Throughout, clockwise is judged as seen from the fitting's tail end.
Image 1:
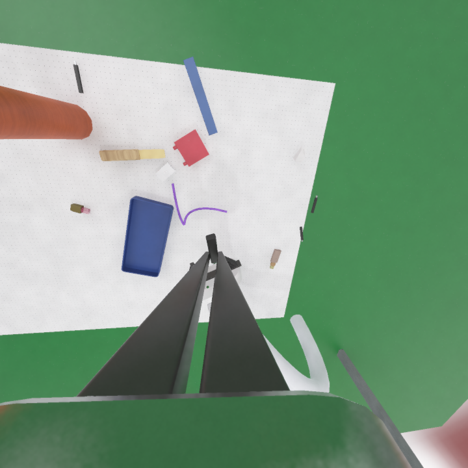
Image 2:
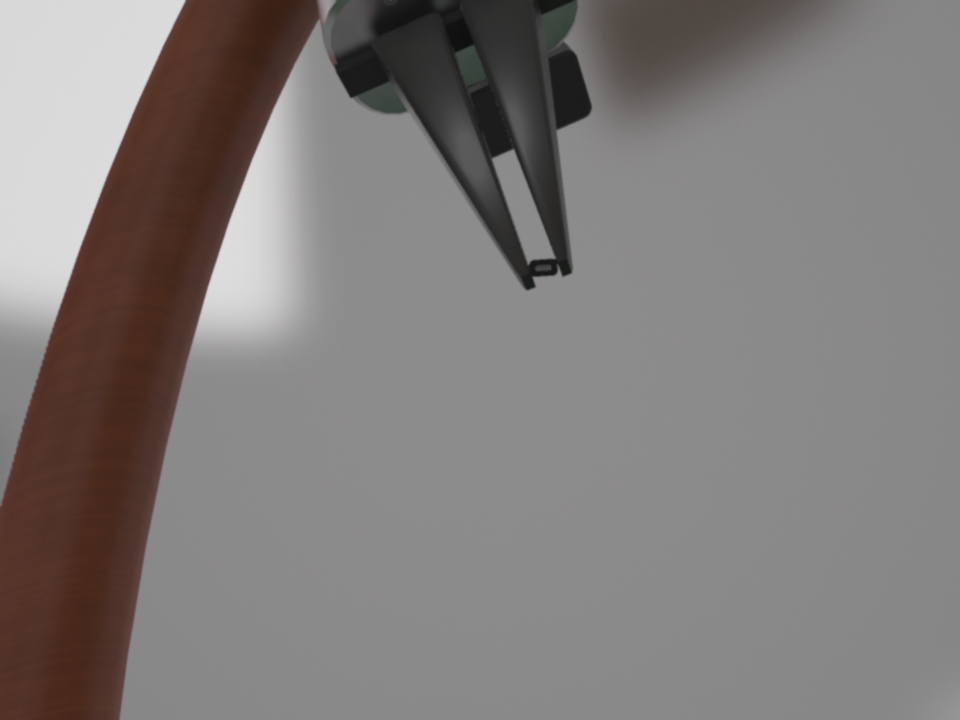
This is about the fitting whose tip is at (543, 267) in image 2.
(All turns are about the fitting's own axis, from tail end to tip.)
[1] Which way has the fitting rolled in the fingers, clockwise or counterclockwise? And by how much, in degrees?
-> counterclockwise, 17°
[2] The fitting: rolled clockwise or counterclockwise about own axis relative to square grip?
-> counterclockwise
